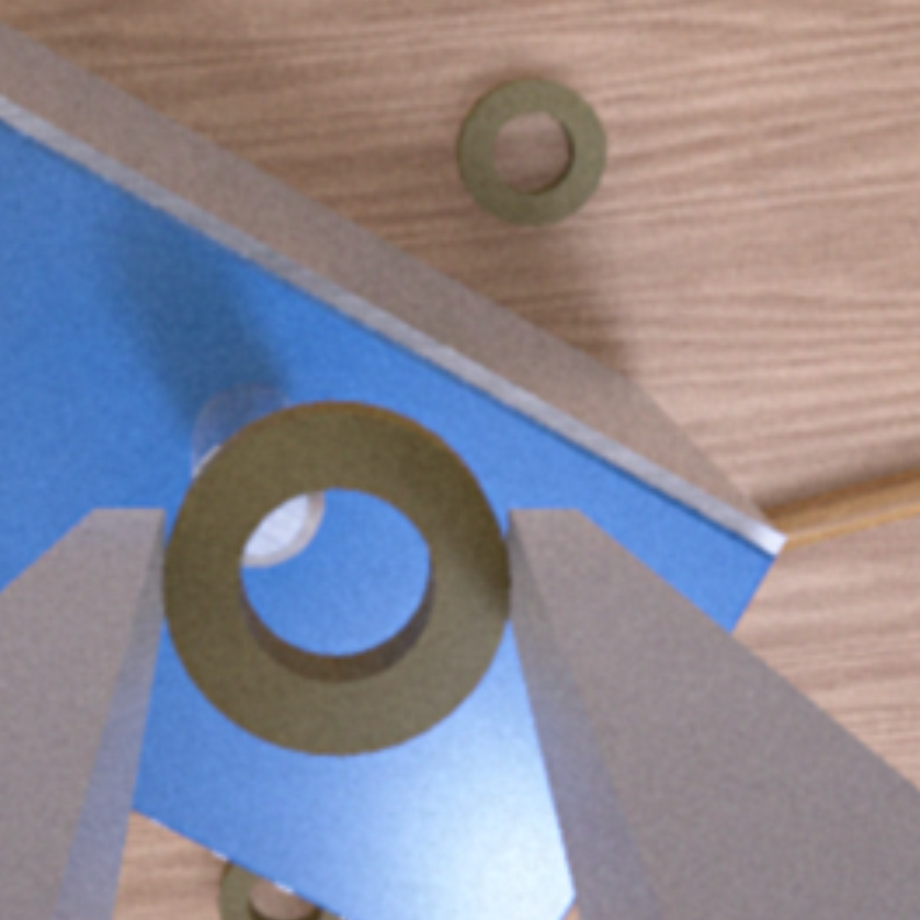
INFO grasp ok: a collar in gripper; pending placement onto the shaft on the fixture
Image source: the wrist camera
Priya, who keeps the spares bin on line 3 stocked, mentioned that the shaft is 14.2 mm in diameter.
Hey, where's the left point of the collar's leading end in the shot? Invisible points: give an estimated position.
[172, 591]
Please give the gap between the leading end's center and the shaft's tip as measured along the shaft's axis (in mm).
31.2
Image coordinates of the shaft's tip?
[257, 505]
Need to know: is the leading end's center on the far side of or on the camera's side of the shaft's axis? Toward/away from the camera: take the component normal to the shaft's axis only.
Camera's side
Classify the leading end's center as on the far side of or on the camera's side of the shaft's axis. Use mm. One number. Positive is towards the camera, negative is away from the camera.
2.9
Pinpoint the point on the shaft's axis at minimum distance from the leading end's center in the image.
[267, 612]
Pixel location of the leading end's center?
[335, 563]
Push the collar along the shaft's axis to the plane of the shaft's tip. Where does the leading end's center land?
[309, 467]
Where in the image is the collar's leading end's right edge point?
[498, 535]
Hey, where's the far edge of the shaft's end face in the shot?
[265, 553]
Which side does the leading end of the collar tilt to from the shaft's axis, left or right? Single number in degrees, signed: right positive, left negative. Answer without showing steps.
4
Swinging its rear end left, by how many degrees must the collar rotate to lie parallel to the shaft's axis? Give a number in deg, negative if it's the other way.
-4
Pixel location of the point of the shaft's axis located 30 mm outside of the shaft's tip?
[267, 607]
